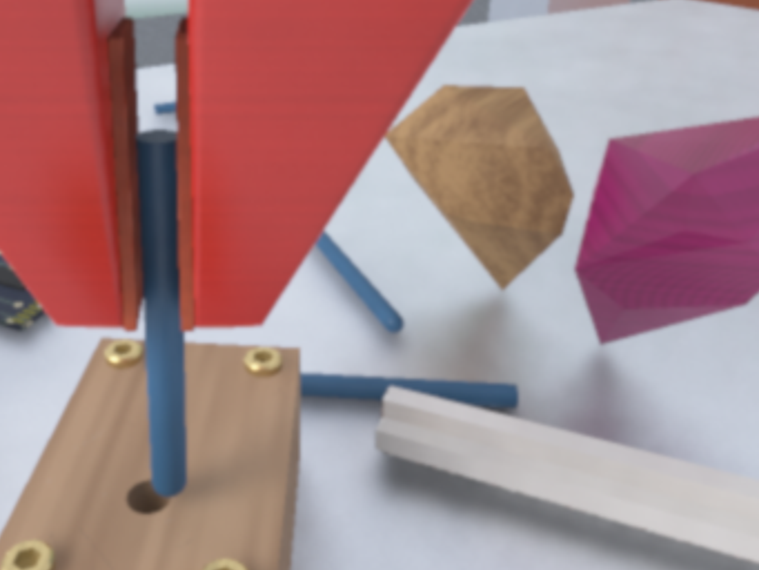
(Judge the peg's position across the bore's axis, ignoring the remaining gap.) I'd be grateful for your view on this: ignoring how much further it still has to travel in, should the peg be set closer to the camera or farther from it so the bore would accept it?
farther
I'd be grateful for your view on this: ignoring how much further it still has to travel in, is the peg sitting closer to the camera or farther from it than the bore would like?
closer
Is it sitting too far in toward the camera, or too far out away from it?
Too far in toward the camera
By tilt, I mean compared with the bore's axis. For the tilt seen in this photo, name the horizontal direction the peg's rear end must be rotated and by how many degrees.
Left, 3°
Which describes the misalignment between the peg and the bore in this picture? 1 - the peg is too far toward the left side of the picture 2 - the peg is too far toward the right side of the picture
2
